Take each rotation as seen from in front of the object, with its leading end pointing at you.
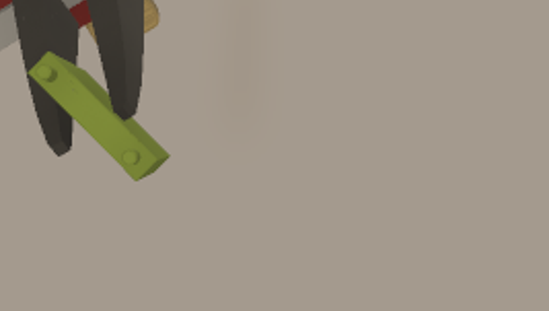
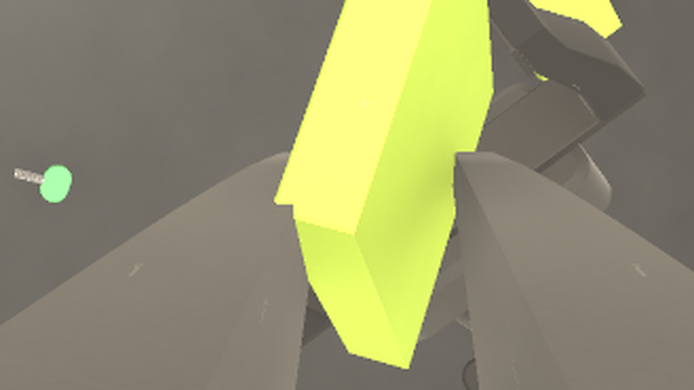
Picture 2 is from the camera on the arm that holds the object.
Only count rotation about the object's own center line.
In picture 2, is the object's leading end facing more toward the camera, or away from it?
away
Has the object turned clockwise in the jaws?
no
